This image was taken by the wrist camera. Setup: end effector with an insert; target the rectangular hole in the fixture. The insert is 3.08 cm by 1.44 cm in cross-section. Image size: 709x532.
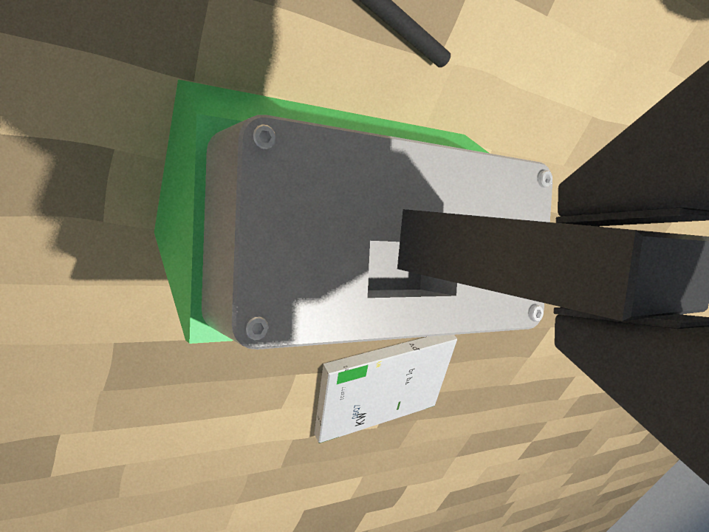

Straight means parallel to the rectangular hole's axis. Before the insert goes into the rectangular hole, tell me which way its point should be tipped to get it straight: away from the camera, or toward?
Away
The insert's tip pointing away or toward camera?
toward
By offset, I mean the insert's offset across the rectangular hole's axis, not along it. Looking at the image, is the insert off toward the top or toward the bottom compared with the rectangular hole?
It's off toward the top of the image.
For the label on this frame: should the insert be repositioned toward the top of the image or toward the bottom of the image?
Bottom
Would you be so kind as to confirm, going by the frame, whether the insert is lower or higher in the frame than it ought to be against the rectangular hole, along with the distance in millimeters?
Higher, 8.4 mm
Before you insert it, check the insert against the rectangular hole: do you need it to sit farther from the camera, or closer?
Farther
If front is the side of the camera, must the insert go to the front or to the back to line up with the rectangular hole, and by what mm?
To the back, 2.7 mm.
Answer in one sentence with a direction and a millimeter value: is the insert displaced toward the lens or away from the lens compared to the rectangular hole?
It is displaced 2.7 mm toward the lens.
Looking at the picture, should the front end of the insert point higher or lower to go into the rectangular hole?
lower
